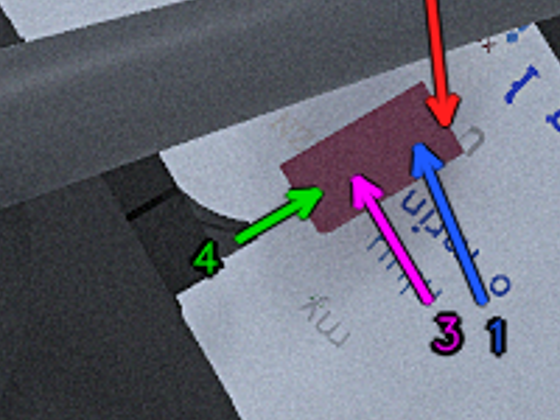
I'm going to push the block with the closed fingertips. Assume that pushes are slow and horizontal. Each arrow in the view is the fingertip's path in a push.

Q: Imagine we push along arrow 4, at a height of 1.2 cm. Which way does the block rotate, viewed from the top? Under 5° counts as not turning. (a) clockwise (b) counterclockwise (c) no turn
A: c

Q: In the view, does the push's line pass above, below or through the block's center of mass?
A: Through it

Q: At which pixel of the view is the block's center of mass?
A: (374, 158)

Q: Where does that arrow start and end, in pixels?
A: From (239, 238) to (316, 193)
